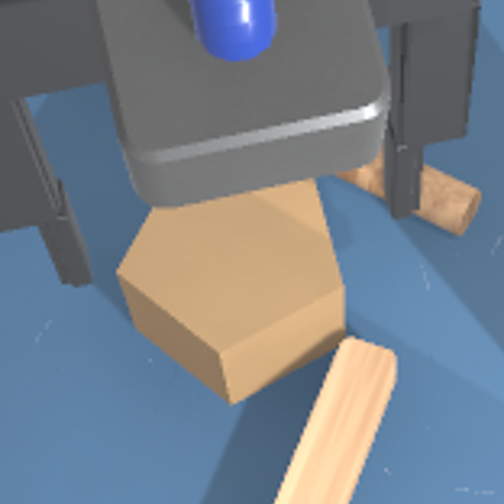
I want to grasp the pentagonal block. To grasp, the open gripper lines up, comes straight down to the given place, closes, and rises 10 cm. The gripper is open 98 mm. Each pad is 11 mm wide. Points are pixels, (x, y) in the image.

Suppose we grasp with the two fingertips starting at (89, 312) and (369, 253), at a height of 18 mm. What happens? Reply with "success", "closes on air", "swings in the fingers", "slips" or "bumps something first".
success
